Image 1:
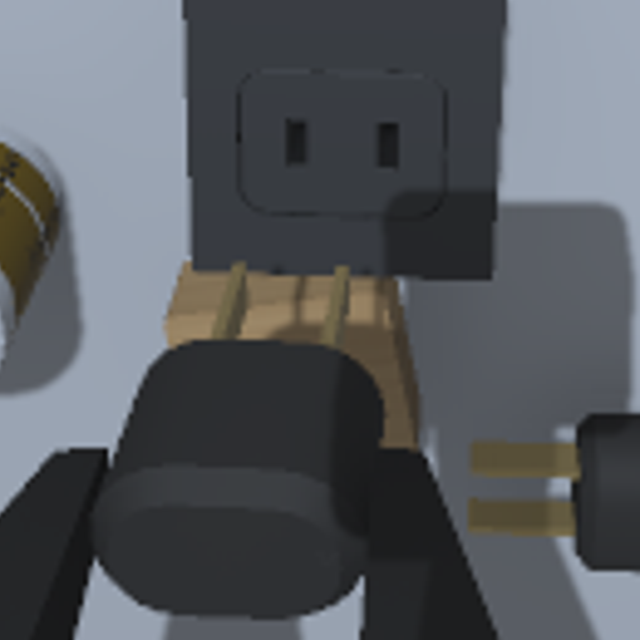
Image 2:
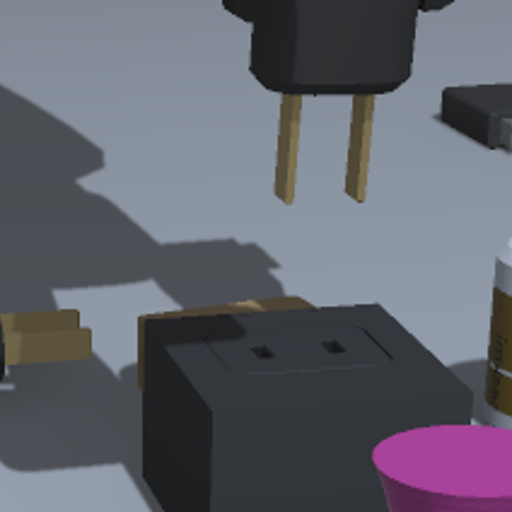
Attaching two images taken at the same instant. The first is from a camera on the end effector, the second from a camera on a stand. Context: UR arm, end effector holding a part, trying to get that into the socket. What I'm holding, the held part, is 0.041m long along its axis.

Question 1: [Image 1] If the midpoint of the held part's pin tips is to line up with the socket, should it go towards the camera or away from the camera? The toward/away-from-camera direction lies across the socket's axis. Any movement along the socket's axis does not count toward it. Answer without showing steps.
towards
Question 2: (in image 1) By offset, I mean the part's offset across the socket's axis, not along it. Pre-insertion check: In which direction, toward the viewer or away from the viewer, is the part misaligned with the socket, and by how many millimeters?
Away from the viewer, 5 mm
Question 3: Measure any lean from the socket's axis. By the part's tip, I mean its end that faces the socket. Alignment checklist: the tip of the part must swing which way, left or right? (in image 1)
left
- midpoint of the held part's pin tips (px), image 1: (292, 284)
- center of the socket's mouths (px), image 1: (342, 145)
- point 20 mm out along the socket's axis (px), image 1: (329, 232)
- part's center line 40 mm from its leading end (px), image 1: (225, 554)
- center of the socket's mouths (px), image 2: (296, 348)
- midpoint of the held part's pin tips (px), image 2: (319, 199)
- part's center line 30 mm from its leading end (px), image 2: (334, 17)
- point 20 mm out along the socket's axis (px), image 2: (301, 234)
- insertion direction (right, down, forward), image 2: [0.01, 0.89, 0.46]
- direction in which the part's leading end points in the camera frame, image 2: [-0.03, 0.89, 0.46]
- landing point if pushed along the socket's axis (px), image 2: (312, 339)
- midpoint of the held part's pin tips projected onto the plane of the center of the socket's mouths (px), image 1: (313, 171)
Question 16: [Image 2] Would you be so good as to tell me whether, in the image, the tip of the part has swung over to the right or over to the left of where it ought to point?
It has swung 2° over to the left.
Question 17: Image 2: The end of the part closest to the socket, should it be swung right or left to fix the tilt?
It should be swung right.
